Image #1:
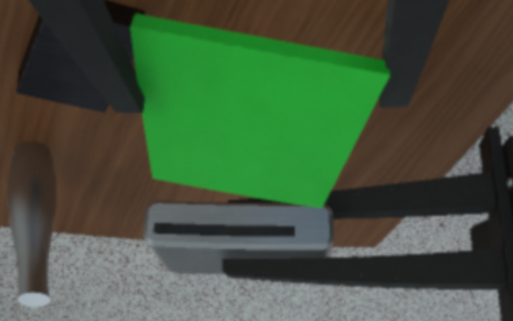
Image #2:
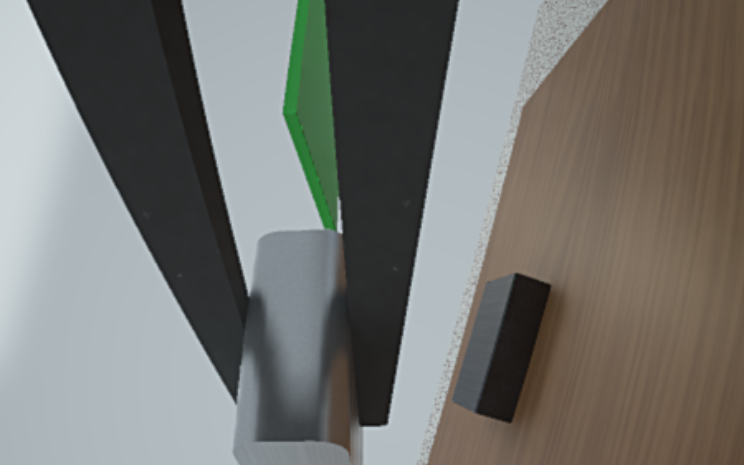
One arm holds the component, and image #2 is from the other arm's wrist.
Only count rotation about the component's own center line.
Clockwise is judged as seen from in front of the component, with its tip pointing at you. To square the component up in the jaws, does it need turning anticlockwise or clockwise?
Clockwise
